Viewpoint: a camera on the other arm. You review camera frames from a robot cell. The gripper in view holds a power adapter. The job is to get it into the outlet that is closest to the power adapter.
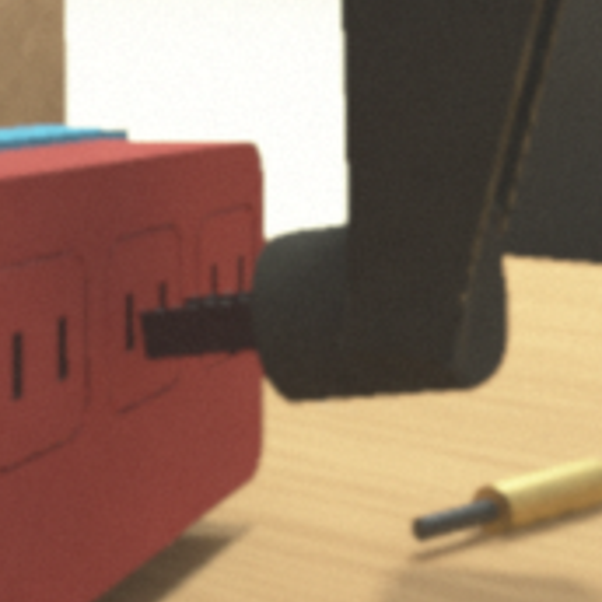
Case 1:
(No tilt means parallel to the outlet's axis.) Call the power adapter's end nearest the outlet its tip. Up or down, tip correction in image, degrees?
Up 7.5°
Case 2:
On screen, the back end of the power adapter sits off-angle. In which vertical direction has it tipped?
Up
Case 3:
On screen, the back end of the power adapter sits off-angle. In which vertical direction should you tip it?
Down
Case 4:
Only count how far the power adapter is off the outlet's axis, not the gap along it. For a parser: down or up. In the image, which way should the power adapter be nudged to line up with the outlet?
up
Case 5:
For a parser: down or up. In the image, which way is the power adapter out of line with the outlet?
down
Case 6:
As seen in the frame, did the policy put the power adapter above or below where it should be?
Below
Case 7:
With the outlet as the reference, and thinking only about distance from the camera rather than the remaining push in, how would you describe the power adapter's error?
Closer to the camera than the target
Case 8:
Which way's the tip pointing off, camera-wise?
Away from the camera.
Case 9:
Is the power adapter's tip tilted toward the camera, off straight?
No.
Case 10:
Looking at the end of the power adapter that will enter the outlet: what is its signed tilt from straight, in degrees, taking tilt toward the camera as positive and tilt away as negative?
-7.9°
